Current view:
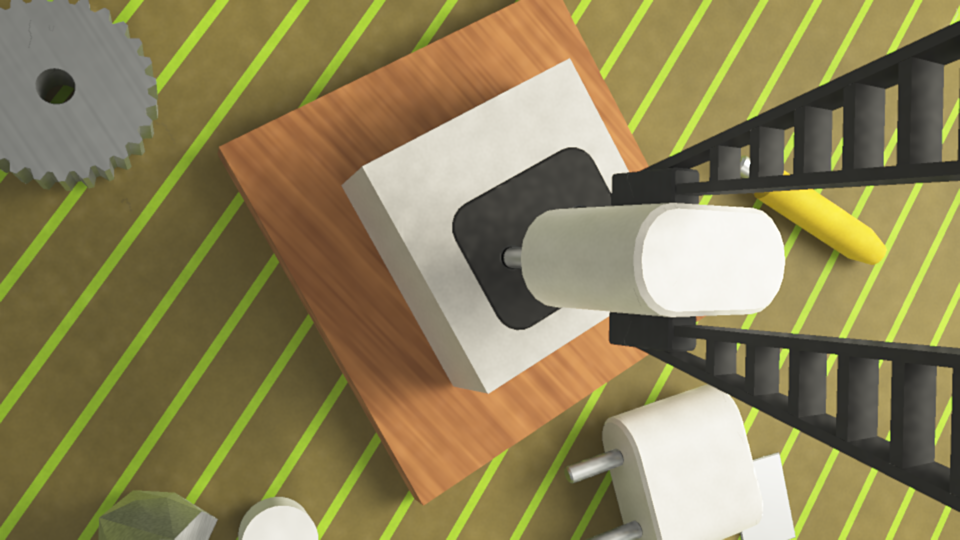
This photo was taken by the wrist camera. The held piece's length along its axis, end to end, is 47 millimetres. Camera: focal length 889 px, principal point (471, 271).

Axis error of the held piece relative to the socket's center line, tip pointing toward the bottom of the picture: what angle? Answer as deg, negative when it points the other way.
-8
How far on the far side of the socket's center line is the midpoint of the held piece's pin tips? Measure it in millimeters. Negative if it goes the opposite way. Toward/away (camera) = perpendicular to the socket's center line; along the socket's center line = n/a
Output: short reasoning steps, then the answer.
Tip at (546, 258), socket at (546, 237)
Gap along the axis ≈ 3.3 mm
Pushed straight in, it lands at (540, 259)
Its miss has a component of 11.3 px to the near side
Scale that way ≈ 4.18 px/mm
Offset = 11.3 / 4.18 = 2.7 mm
=> -2.7
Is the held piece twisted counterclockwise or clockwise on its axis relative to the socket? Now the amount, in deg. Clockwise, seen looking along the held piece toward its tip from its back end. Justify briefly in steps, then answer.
Across its tip, its midline runs from (545, 267) to (546, 248)
Matched to the socket, that would run from (549, 266) to (542, 249)
So it's rolled about 29° clockwise
=> 29° clockwise
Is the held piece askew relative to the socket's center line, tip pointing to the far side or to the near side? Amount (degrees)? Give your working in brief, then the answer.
Tip at (546, 258)
30 mm back along its center line: (647, 259)
If it were straight, that would be at (609, 245)
The difference has a component of 37.2 px to the far side
At about 4.78 px/mm, that's 37.2 / 4.78 = 7.8 mm
Its back end leans asin(7.8 / 30) = 15° that way, so its tip points to the near side
=> 15° to the near side
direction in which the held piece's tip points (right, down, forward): [-0.57, -0.02, 0.82]
